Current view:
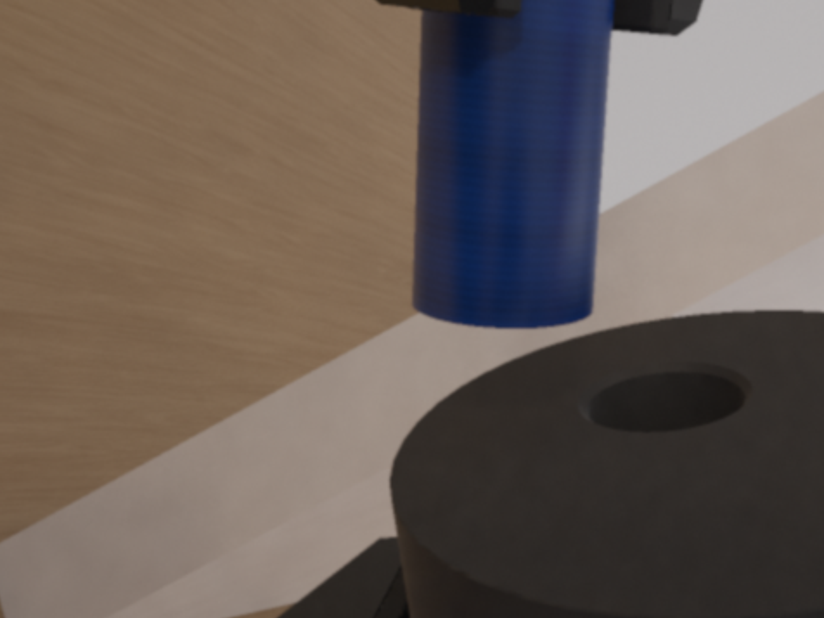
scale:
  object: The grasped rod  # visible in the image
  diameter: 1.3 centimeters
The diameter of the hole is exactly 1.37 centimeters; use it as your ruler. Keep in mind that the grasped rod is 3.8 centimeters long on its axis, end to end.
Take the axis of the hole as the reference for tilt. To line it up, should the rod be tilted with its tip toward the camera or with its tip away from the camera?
Tilt it 3° with its tip away from the camera.
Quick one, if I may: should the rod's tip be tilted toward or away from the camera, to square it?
Away
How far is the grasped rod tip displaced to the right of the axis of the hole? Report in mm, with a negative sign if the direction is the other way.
-11.9
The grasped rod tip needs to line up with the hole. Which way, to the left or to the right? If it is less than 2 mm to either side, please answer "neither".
Right
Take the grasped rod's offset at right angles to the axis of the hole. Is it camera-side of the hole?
Yes.
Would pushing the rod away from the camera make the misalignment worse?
No
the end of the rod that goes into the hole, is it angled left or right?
left
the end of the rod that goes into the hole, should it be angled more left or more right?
right
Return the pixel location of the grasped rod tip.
(504, 305)
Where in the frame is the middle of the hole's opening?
(665, 394)
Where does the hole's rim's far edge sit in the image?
(658, 366)
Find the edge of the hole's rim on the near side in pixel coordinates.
(674, 427)
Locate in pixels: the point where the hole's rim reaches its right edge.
(743, 385)
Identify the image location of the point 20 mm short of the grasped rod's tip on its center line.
(518, 28)
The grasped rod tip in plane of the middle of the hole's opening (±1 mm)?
No
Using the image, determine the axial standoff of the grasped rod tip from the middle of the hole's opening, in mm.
12.0 mm
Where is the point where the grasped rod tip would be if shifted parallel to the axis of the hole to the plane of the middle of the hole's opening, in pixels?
(522, 452)
